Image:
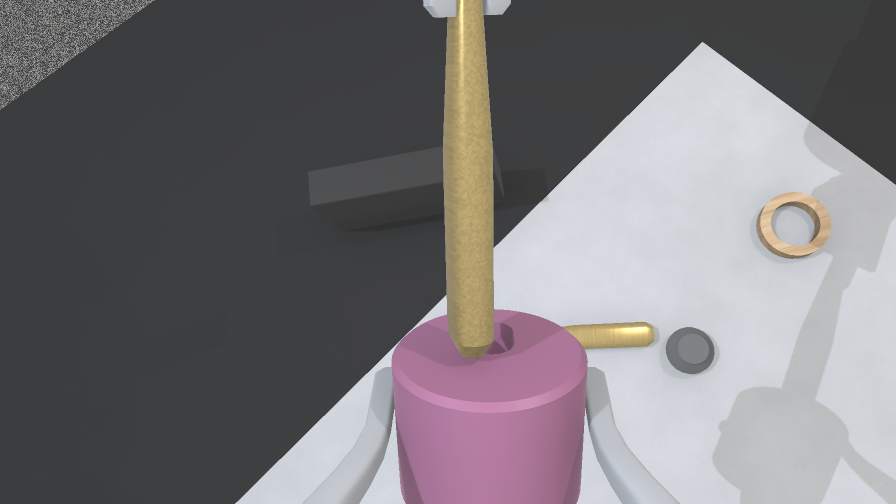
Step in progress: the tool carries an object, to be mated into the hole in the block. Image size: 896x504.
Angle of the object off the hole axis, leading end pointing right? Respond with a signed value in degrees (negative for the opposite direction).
0
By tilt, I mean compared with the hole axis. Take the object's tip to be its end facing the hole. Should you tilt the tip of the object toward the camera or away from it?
away
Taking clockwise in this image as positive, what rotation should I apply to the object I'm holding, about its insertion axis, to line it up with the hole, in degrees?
+18°
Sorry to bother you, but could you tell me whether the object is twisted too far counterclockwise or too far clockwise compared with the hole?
Counterclockwise
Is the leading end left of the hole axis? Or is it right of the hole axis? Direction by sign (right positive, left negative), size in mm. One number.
-4.9
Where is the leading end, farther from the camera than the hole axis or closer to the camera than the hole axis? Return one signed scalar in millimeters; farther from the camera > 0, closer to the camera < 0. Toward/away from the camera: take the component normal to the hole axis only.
-9.8
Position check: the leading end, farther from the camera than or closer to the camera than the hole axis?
Closer
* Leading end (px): (470, 350)
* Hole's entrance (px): (491, 337)
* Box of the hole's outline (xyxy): [468, 321, 514, 354]
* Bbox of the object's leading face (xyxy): [457, 342, 484, 358]
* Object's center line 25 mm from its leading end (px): (468, 242)
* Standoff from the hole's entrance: 2.1 mm
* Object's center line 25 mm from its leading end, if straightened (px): (468, 246)
